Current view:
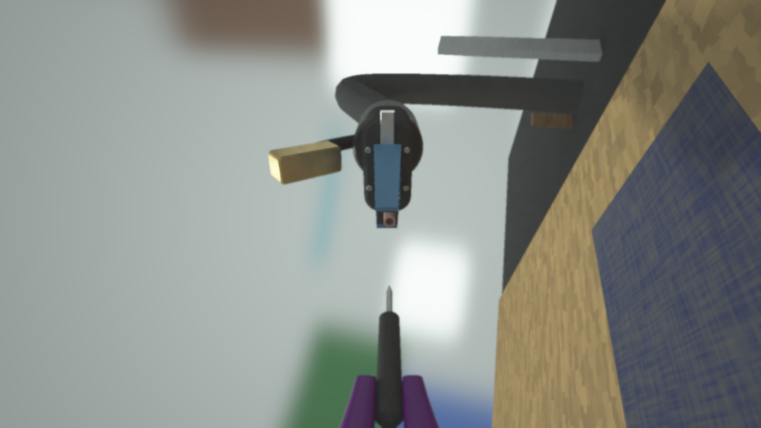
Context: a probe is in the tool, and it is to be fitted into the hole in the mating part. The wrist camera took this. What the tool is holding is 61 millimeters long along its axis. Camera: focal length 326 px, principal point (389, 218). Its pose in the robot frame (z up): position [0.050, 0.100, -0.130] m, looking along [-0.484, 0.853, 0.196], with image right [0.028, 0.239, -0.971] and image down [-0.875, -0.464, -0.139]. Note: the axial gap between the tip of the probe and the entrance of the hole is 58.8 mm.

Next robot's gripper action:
It's lined up and straight, so guide it straight in.
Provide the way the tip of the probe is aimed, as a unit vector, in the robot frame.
[-0.01, 0.97, 0.24]
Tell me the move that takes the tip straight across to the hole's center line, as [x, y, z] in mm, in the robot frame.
[-0.3, 0.0, -0.1]
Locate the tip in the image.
(389, 285)
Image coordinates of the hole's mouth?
(389, 221)
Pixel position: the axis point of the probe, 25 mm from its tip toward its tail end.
(389, 328)
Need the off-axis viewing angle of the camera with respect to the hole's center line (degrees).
29
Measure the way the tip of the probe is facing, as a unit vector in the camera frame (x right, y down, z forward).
[0.00, -0.47, 0.88]
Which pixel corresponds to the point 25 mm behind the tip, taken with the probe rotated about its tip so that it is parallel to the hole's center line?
(389, 328)
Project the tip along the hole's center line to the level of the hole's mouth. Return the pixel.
(389, 221)
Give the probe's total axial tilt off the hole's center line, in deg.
1
